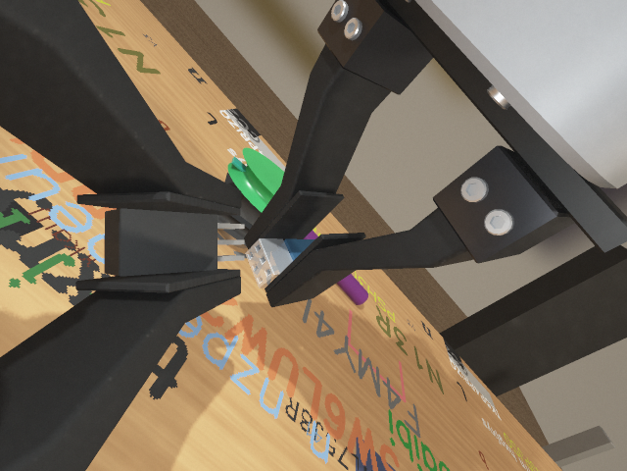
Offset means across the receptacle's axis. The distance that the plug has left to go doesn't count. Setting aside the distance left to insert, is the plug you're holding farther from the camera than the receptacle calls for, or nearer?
Nearer

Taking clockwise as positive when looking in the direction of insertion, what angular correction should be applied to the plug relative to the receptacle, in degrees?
-33°

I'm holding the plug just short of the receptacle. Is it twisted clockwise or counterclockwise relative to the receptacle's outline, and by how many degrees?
Clockwise, 33 degrees.

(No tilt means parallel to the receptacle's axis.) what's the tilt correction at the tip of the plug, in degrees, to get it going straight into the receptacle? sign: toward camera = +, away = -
-2°

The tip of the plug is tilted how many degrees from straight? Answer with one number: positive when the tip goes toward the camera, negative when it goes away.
+2°

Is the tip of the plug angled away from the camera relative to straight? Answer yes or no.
no

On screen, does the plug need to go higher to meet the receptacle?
No

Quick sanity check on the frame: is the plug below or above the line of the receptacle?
Above

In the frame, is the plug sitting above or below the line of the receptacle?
Above
